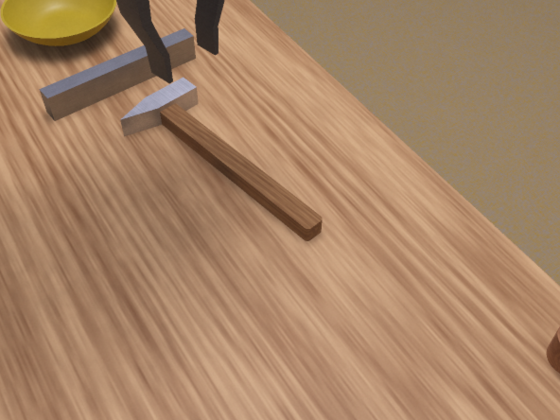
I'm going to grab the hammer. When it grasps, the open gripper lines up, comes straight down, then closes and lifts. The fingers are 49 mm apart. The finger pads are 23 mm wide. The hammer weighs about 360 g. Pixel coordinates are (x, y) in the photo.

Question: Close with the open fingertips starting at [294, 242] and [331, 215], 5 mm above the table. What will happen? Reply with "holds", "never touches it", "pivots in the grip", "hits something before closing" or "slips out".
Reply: pivots in the grip
